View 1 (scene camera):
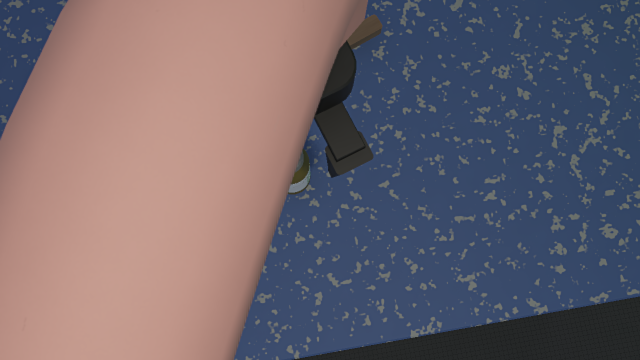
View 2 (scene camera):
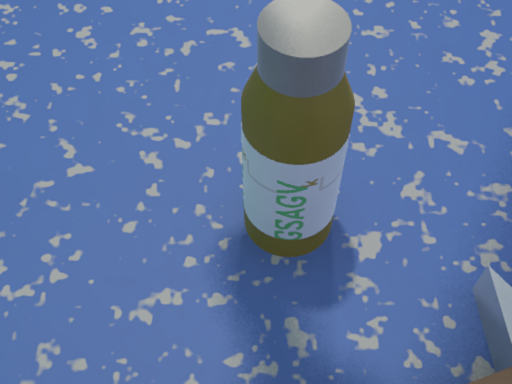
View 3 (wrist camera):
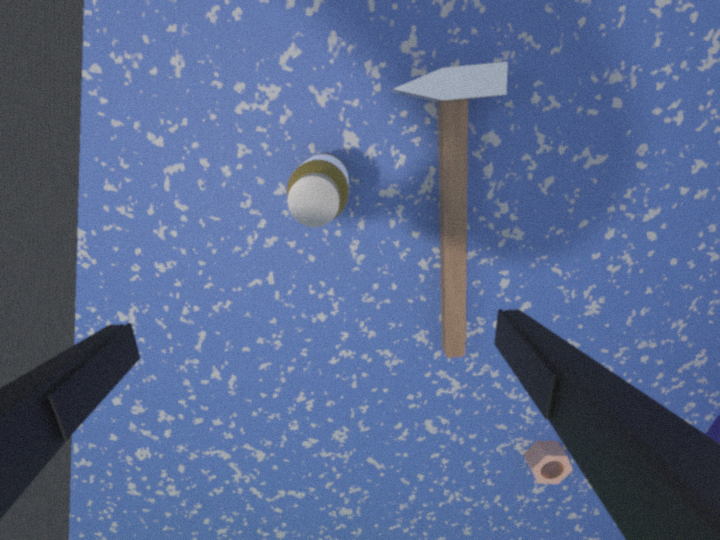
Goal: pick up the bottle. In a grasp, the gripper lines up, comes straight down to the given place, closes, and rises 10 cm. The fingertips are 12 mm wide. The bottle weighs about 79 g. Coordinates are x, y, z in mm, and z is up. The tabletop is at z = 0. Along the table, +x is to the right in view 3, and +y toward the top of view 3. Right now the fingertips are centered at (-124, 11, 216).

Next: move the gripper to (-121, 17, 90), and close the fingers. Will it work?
No.

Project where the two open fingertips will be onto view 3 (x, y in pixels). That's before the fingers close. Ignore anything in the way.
(246, 223) and (426, 218)

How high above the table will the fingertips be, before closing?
90 mm

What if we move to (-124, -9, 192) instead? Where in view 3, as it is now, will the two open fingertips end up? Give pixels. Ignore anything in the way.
(179, 353) and (466, 342)

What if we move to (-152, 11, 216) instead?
(41, 342) and (404, 328)

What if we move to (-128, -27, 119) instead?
(229, 310) and (419, 303)

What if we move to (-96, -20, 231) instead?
(228, 459) and (594, 443)

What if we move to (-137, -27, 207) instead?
(131, 422) and (438, 408)

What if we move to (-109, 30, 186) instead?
(210, 250) and (511, 240)

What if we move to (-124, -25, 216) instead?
(158, 435) and (482, 420)
